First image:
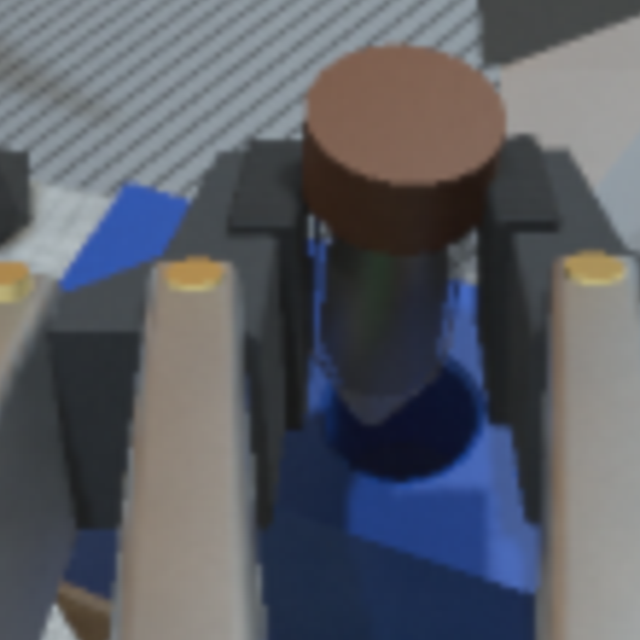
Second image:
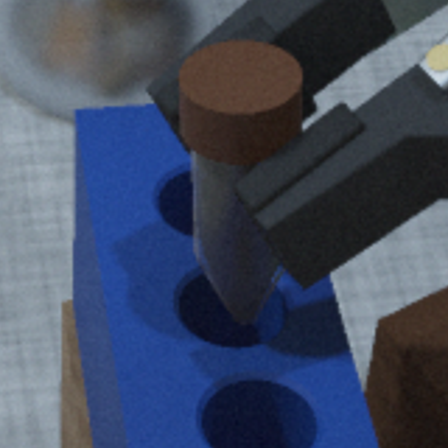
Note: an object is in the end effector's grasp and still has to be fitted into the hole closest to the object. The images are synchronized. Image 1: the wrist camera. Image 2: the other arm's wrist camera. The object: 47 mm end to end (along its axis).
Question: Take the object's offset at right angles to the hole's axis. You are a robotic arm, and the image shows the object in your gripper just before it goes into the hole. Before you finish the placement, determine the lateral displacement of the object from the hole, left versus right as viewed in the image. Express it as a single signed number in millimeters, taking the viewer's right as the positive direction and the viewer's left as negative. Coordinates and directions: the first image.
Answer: -3.5 mm
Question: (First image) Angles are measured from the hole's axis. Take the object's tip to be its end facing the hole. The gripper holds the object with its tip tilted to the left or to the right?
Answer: The tip is tilted to the left.
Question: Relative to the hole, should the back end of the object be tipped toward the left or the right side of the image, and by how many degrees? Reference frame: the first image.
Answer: Toward the left side, 5 degrees
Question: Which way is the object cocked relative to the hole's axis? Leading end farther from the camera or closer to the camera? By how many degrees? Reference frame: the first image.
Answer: Closer, 1 degree
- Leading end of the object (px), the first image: (370, 410)
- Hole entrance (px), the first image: (401, 412)
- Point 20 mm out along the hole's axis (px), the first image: (400, 306)
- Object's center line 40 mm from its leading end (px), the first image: (399, 164)
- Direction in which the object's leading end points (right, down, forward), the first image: [-0.09, 0.69, 0.71]
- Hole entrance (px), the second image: (233, 303)
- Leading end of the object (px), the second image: (245, 316)
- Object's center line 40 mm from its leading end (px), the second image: (241, 113)
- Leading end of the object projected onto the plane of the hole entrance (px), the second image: (244, 317)
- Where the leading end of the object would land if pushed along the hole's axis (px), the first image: (370, 412)
